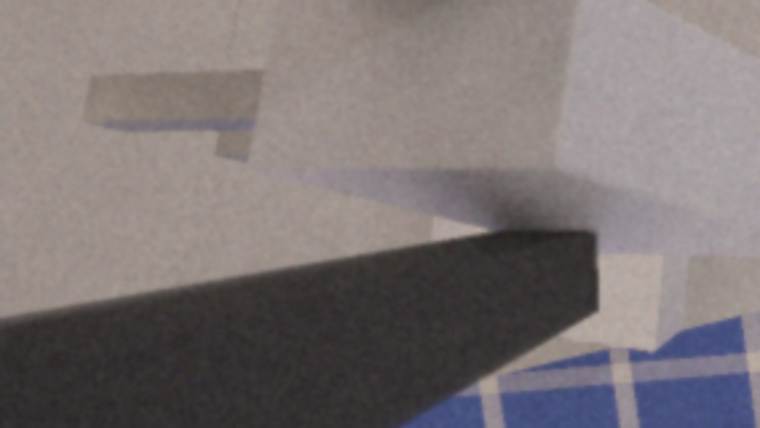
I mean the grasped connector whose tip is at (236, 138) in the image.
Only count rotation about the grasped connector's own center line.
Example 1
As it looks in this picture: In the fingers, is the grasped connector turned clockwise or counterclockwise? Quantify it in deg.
14 degrees clockwise

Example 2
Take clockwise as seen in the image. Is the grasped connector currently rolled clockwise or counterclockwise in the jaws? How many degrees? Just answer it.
14 degrees clockwise
